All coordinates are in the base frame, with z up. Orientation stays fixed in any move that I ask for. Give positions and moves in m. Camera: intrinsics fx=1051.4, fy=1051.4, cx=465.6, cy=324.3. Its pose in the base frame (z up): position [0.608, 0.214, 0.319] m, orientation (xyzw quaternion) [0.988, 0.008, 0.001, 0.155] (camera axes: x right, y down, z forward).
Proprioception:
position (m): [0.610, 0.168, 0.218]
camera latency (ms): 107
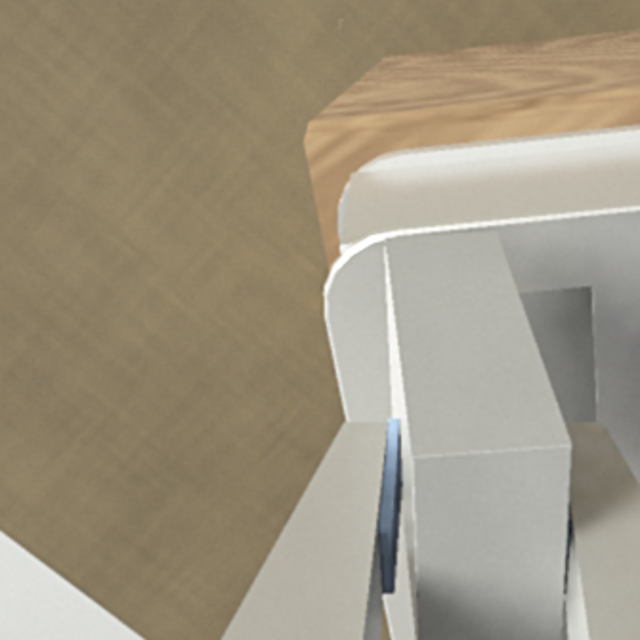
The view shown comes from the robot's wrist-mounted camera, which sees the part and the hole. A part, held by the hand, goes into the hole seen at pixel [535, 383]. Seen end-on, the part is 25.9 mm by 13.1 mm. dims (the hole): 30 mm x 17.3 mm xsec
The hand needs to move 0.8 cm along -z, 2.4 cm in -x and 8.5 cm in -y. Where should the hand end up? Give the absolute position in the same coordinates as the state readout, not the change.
[0.586, 0.083, 0.210]
